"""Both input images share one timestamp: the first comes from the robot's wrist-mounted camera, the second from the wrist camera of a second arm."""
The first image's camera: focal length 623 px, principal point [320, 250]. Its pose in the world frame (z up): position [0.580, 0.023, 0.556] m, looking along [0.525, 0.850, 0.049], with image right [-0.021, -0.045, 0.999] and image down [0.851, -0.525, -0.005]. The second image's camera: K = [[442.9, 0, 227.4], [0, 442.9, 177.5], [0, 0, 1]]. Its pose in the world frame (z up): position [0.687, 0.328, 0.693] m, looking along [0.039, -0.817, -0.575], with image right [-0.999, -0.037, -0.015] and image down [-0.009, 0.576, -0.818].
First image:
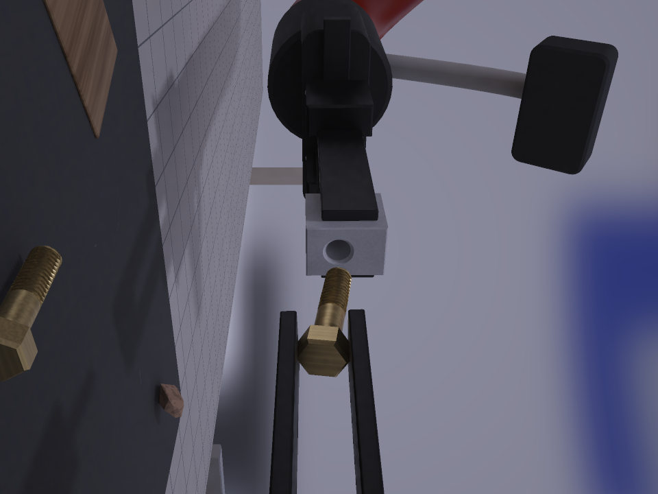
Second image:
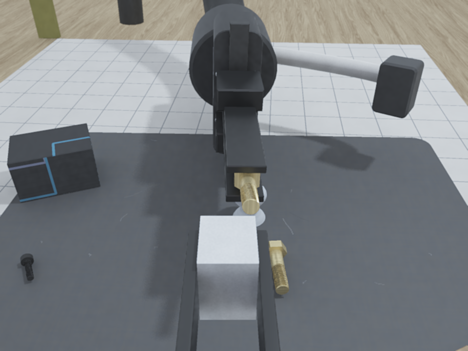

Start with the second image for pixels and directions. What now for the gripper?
Swing the gripped fastener's back end 10° towards the camera, pivoting on its tip. Shift the gripped fastener 10 mm left and 2 mm towards the camera. Then guide it straight in.
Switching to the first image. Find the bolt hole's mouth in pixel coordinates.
[338, 251]
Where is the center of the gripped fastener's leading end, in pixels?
[338, 277]
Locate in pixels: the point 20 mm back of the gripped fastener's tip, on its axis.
[329, 321]
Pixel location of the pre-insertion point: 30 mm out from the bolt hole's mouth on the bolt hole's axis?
[343, 307]
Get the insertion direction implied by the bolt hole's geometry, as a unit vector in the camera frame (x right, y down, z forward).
[-0.03, -0.56, 0.83]
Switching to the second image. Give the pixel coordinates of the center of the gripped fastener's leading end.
[250, 207]
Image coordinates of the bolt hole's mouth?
[229, 248]
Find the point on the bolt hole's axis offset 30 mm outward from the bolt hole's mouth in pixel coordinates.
[228, 201]
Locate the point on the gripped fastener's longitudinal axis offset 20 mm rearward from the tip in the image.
[248, 187]
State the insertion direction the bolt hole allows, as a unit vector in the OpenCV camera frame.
[0.00, 0.56, -0.83]
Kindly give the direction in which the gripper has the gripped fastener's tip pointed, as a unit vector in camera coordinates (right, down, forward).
[0.02, 0.41, -0.91]
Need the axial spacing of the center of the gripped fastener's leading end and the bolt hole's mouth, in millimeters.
28
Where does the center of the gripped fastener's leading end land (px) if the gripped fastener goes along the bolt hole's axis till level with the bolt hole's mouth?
[254, 251]
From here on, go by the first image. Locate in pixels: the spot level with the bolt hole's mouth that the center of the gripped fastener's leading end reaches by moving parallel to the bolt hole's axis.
[334, 227]
